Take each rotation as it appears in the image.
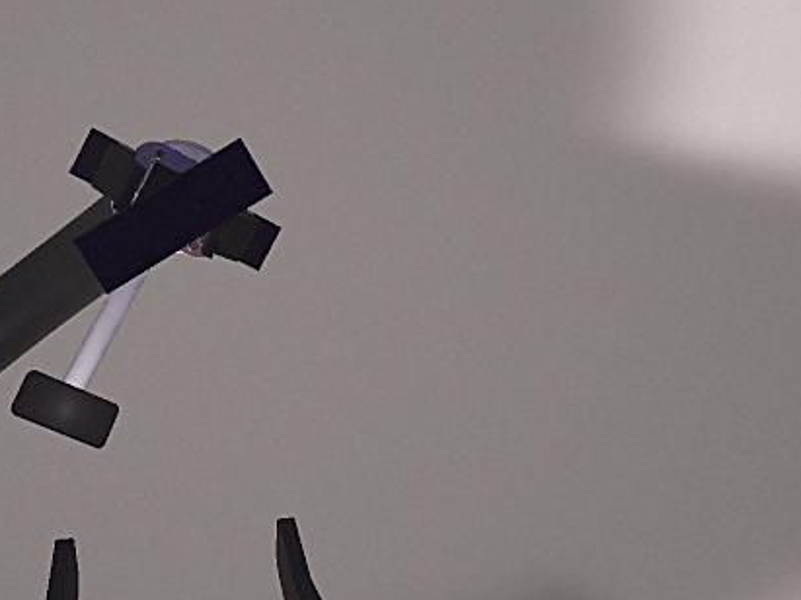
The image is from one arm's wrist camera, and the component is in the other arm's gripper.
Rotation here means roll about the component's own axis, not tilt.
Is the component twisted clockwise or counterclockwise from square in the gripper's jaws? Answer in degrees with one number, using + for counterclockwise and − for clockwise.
-31

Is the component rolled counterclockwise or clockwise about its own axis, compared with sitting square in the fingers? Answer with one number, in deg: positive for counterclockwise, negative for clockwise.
-31

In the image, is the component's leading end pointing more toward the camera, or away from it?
Toward
